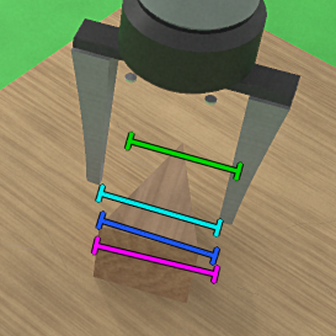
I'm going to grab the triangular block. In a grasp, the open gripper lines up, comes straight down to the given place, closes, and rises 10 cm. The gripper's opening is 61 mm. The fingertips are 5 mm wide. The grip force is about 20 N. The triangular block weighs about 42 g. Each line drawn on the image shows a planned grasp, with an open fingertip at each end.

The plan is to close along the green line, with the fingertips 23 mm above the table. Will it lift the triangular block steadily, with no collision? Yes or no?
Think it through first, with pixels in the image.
Open fingertips: [129, 140] and [238, 171]
Way in: clear.
Between the pads: nothing. They close 5 mm to the side of it.
Answer: No
